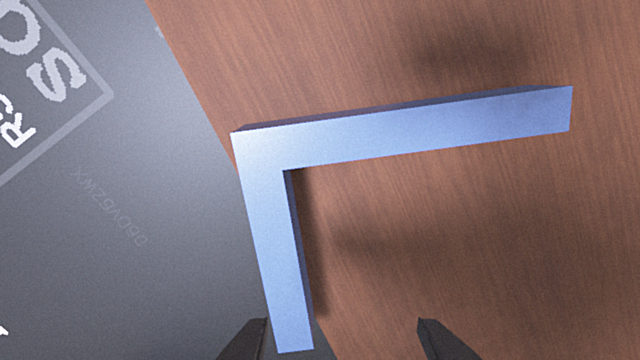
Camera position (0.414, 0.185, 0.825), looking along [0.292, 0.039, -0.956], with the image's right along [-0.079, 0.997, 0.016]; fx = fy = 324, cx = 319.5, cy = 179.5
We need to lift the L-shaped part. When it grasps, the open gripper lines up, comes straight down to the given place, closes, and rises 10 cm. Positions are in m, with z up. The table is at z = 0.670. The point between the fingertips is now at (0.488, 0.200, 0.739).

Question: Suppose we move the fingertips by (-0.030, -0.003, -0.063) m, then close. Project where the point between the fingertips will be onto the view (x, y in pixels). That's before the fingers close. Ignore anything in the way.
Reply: (332, 177)

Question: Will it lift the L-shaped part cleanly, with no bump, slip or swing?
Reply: No

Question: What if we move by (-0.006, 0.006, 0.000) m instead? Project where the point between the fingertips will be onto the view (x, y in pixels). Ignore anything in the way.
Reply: (362, 308)

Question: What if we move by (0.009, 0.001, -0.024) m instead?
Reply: (338, 299)
